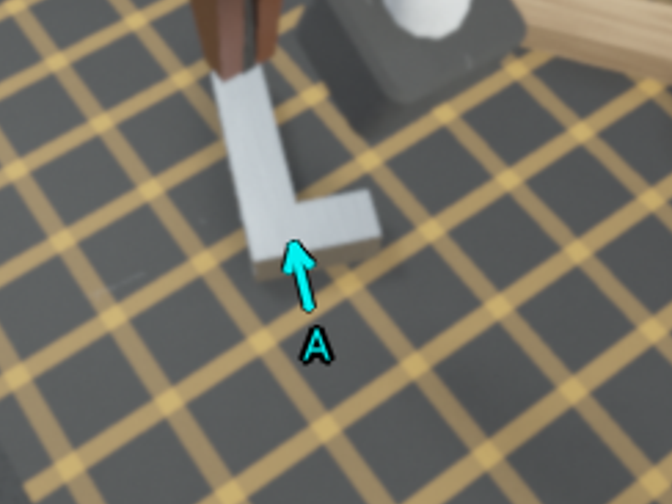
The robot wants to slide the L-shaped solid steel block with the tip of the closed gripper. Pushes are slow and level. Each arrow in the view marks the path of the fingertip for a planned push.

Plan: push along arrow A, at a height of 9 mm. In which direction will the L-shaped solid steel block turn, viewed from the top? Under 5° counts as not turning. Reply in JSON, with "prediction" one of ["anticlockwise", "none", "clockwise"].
{"prediction": "none"}
